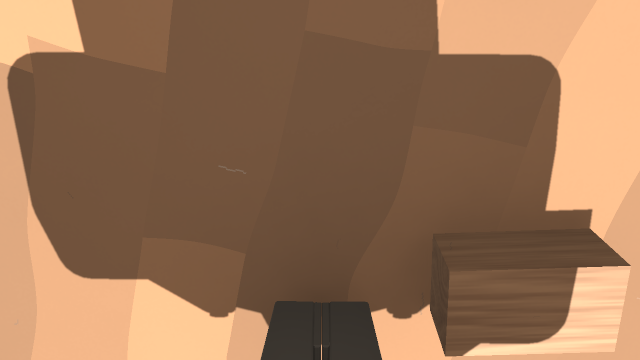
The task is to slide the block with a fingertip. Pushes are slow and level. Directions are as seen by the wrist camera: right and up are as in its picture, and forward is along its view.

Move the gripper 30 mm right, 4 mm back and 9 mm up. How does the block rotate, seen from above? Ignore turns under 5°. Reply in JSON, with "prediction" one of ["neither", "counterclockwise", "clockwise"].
{"prediction": "neither"}
